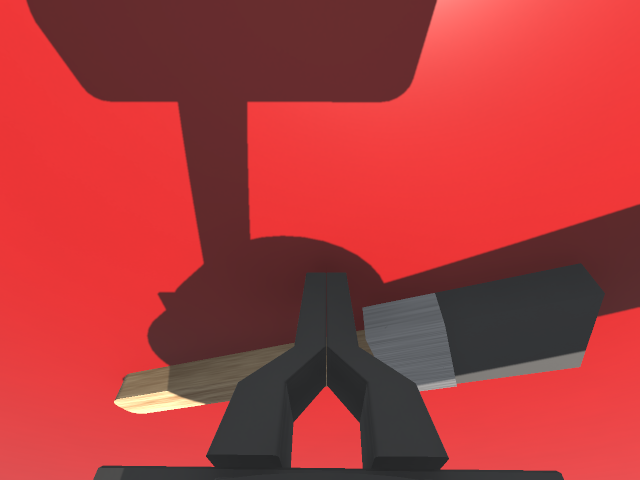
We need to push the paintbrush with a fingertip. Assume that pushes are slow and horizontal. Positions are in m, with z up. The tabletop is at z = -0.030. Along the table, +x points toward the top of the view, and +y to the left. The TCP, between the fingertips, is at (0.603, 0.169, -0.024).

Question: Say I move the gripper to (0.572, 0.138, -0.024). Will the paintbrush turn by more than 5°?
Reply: Yes.

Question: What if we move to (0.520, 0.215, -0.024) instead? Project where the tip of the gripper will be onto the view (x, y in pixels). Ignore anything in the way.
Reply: (231, 399)

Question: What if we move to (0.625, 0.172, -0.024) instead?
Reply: (317, 246)

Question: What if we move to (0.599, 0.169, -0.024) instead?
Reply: (326, 304)

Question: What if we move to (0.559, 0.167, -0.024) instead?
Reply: (329, 362)
